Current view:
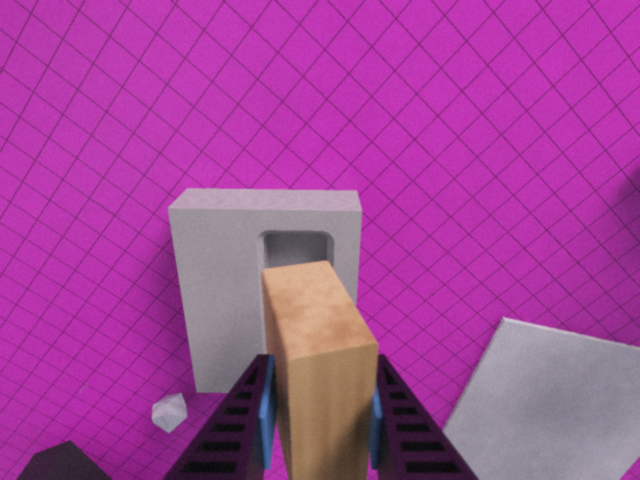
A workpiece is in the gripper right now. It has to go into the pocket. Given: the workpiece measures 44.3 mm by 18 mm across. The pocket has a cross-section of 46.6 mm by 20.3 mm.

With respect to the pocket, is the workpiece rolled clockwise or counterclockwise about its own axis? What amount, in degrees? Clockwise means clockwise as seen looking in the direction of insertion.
Counterclockwise, 1 deg
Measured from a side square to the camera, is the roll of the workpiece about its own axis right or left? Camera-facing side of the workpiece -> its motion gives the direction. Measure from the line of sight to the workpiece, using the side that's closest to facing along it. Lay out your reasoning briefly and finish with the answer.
Across its leading end, its midline runs from [265, 338] to [328, 327]
Square to the camera, that would run from [267, 344] to [327, 321]
So it's rolled about 14° right
Answer: Right
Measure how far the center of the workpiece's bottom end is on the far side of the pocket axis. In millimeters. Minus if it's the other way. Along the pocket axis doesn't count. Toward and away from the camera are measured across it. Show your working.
Leading end at [297, 332], pocket at [296, 299]
Gap along the axis ≈ 21.9 mm
Pushed straight in, it lands at [301, 291]
Its miss has a component of 9.3 px closer to the camera
Scale that way ≈ 2.55 px/mm
Offset = 9.3 / 2.55 = 3.6 mm
Answer: -3.6
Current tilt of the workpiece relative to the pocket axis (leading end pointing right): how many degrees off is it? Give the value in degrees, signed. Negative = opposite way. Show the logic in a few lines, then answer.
Leading end at [297, 332]
30 mm back along its center line: [328, 419]
If it were straight, that would be at [290, 421]
The difference has a component of 38.0 px right
At about 4.64 px/mm, that's 38.0 / 4.64 = 8.2 mm
Its back end leans asin(8.2 / 30) = 16° that way, so its leading end points left
Answer: -16
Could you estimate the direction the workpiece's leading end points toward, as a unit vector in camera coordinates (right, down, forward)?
[-0.27, -0.43, 0.86]
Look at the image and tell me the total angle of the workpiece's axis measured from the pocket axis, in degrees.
16 deg
